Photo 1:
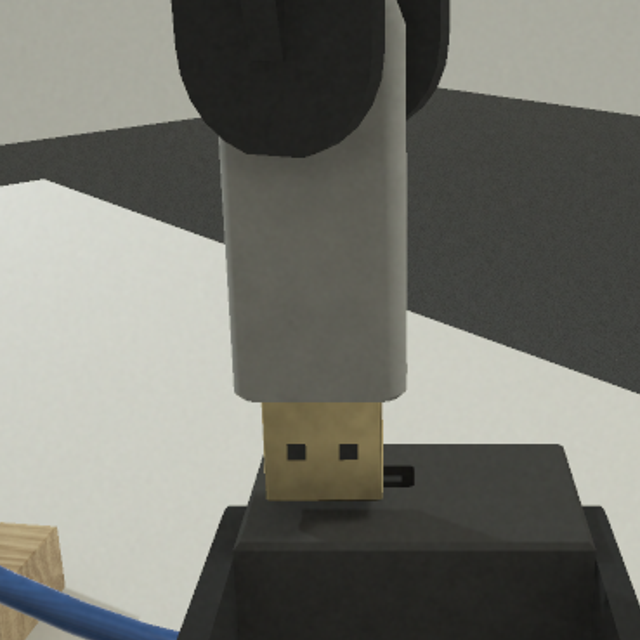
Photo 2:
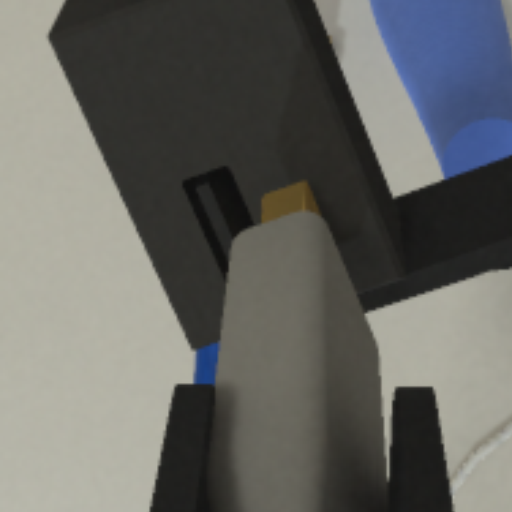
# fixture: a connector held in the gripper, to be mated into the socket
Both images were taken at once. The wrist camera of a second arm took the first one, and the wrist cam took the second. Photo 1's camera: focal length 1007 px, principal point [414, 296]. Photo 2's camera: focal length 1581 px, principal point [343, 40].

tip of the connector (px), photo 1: [325, 491]
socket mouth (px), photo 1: [358, 476]
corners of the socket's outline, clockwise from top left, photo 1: [305, 465], [414, 465], [414, 486], [300, 486]
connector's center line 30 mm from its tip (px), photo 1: [317, 212]
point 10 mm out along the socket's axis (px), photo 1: [357, 394]
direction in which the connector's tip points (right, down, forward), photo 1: [0.00, 0.95, 0.31]
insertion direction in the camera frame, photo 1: [0.00, 0.95, 0.31]
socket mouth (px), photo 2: [228, 227]
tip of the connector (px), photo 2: [306, 239]
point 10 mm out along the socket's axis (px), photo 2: [222, 275]
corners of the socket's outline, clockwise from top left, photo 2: [180, 181], [228, 164], [275, 273], [228, 289]
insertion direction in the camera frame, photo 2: [-0.01, -0.32, 0.95]
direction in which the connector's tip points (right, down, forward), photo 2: [-0.01, -0.33, 0.95]
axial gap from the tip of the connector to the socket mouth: 0.0020 m
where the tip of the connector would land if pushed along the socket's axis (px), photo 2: [307, 230]
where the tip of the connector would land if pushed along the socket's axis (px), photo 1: [326, 507]
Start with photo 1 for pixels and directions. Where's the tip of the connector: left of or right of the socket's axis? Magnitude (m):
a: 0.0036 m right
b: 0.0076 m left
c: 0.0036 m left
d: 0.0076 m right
c
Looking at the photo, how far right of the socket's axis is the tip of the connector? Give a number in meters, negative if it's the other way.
-0.0036
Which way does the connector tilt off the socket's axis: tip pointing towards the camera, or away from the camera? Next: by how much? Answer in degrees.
0°
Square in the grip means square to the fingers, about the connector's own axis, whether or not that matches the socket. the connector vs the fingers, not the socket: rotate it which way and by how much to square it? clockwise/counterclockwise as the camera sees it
clockwise, 22°
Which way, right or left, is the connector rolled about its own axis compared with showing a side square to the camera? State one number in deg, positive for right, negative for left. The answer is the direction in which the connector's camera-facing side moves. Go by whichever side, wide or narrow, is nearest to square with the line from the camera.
-6
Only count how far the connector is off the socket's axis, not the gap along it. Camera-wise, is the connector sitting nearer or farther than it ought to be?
nearer
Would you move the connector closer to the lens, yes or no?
No
